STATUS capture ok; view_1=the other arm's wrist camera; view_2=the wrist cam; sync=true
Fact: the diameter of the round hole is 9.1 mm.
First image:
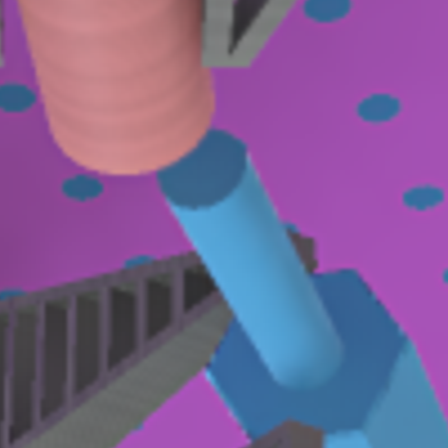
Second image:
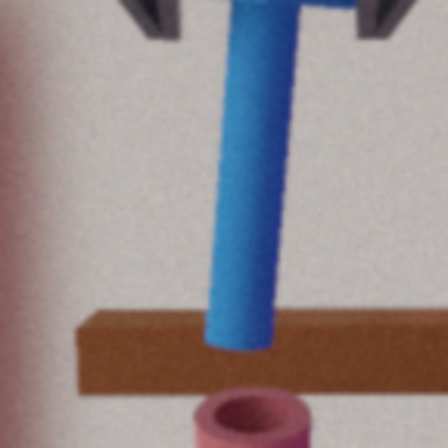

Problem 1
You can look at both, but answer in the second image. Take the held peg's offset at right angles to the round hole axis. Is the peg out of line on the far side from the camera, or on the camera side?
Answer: On the far side from the camera, 5 mm.
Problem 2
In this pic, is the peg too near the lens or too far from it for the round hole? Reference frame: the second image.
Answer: Too far
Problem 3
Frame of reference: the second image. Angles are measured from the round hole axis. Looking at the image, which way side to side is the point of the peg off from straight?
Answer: Left
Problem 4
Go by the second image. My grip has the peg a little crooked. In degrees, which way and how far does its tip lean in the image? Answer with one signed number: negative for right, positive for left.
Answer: 5.4°
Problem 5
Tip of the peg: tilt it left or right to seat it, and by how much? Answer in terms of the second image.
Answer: Right by 5.4°
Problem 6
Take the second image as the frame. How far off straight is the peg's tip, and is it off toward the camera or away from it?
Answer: 10.8°, toward the camera
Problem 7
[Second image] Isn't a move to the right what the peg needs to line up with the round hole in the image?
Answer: Yes
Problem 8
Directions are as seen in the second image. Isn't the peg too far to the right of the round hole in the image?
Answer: No
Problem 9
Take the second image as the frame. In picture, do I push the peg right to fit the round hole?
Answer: Yes
